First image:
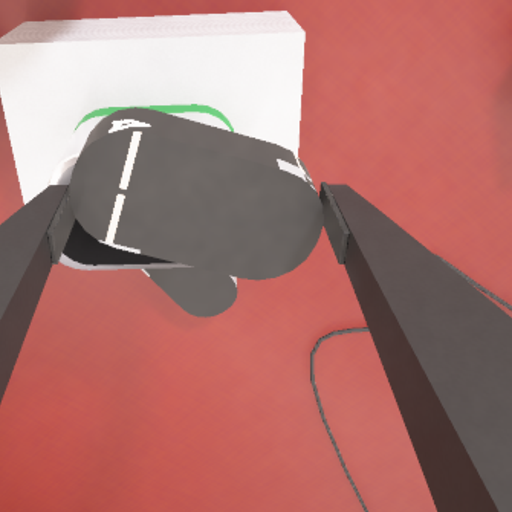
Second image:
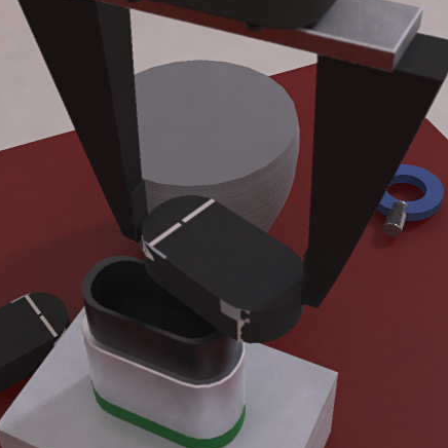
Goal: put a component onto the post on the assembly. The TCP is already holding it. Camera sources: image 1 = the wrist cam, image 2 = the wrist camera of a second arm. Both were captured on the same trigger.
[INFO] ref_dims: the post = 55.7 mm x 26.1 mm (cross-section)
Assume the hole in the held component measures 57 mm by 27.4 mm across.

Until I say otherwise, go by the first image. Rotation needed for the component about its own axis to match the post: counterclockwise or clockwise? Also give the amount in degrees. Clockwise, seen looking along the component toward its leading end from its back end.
Counterclockwise, 19°

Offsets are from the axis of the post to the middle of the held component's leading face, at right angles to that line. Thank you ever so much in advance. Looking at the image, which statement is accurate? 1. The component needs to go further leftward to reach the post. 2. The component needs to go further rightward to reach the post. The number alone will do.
1

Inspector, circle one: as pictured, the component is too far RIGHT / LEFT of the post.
Right

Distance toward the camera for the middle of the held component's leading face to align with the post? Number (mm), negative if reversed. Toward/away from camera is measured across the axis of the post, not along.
-17.5

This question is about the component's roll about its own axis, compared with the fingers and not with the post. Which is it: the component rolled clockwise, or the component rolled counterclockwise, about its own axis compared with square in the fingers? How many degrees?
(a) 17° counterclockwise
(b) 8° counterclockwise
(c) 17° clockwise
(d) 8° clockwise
c

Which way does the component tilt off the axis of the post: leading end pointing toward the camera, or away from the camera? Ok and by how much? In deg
Away, 1°
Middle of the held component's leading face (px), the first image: (197, 180)
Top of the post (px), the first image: (139, 230)
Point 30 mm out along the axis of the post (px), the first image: (126, 300)
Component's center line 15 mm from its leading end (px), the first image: (197, 208)
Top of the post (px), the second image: (157, 297)
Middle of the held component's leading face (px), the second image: (221, 281)
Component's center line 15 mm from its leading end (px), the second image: (221, 251)
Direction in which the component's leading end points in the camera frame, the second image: [0.07, 0.74, 0.67]
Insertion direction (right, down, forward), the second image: [0.07, 0.74, 0.67]
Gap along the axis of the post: 0.3 mm
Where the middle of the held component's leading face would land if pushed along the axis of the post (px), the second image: (221, 282)
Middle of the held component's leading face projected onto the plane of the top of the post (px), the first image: (197, 180)
